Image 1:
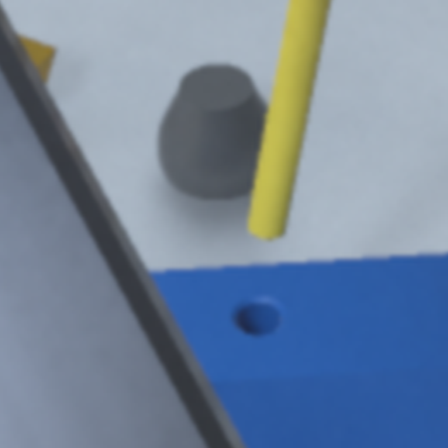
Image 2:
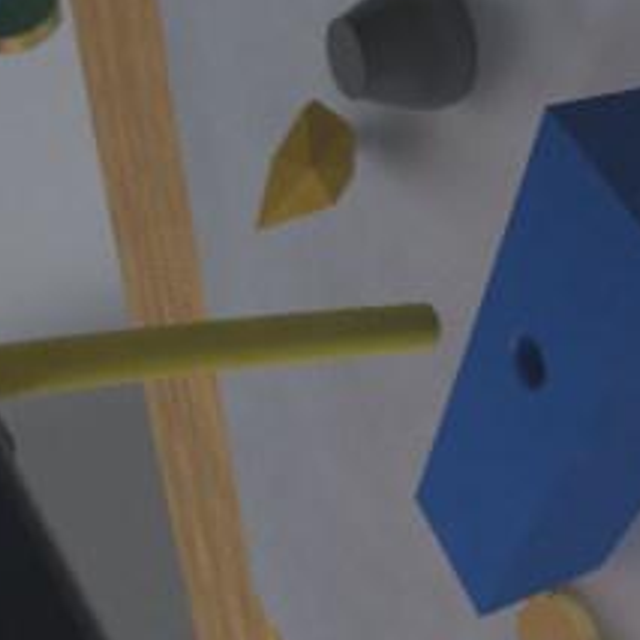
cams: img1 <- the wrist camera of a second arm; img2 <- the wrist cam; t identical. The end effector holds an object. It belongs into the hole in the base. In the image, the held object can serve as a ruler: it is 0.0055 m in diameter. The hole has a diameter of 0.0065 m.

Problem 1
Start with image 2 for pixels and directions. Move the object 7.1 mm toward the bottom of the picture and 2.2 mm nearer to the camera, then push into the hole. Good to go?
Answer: No. Tilt the object's tail end 11° toward the bottom of the picture and 6° further from the camera, pivoting on its leading end. Then make that move, and push it straight in.
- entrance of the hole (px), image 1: [258, 315]
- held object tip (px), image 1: [266, 231]
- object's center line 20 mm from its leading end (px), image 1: [288, 113]
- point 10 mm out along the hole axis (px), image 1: [257, 264]
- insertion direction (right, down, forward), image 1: [-0.02, 0.79, 0.61]
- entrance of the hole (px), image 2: [526, 360]
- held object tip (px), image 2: [431, 326]
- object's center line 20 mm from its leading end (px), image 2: [269, 340]
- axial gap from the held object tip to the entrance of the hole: 9.3 mm
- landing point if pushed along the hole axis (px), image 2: [499, 305]
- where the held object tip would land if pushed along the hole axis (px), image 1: [267, 278]
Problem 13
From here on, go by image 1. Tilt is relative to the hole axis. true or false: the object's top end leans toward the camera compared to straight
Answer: false
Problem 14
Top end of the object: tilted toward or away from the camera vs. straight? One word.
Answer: away
